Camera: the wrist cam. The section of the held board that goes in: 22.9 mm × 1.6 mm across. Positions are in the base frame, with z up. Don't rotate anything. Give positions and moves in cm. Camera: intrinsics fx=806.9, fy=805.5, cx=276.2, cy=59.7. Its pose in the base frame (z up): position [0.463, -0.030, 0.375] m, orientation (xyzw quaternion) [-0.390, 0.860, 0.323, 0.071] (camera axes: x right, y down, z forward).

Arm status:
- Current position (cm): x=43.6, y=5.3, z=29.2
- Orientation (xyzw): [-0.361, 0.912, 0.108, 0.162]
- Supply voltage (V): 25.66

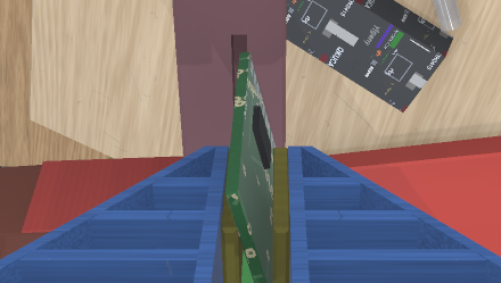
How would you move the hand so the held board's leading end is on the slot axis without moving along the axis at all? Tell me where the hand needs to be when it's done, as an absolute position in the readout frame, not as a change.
x=43.8, y=5.6, z=29.3
